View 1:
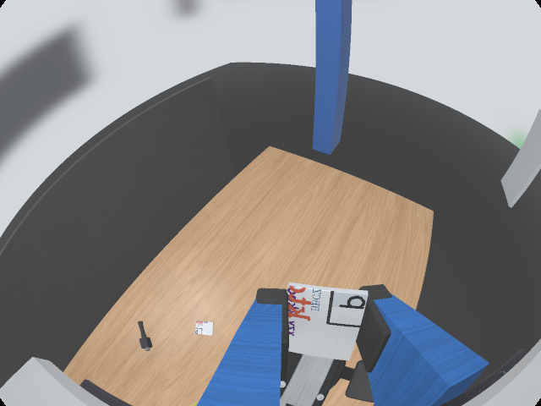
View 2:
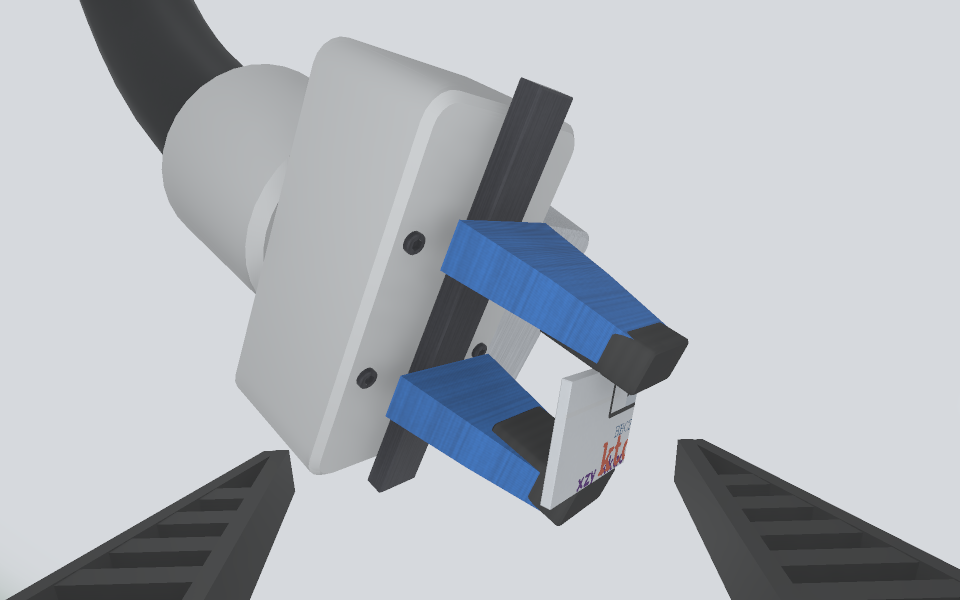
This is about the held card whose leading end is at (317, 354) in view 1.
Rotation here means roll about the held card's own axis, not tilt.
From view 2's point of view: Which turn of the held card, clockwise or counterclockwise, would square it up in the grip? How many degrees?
Clockwise, 18°

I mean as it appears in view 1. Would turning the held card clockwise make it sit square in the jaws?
No

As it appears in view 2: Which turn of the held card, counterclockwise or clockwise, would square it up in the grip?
Clockwise

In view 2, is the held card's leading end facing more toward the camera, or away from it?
Toward
